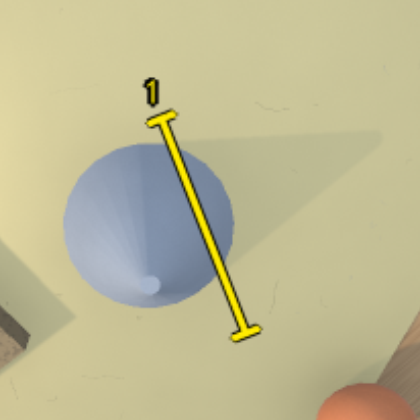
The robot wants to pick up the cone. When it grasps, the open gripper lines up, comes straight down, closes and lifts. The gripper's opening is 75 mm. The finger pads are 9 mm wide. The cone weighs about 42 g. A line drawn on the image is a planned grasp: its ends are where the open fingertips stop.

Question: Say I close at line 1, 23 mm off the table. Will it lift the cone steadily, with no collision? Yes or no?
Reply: No
